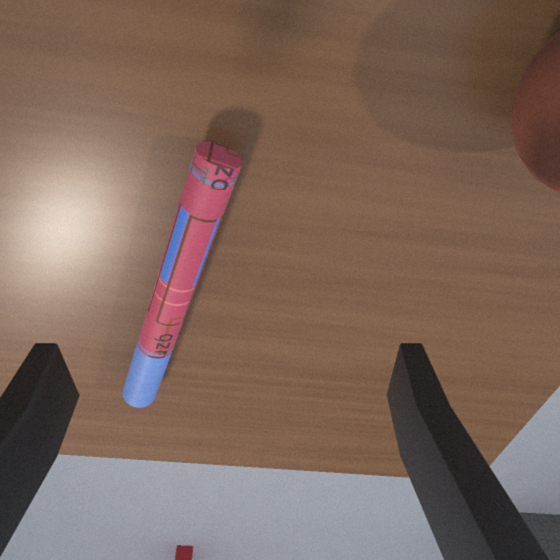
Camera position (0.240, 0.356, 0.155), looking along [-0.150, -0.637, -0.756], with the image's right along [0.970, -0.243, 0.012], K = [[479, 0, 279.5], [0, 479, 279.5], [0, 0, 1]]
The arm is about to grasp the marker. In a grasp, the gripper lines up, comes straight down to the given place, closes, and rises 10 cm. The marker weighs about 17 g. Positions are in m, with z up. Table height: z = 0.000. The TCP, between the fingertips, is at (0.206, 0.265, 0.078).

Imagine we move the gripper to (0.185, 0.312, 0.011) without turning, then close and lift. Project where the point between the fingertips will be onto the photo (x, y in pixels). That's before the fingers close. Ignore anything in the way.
(131, 110)

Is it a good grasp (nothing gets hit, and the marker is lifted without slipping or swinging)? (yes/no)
no
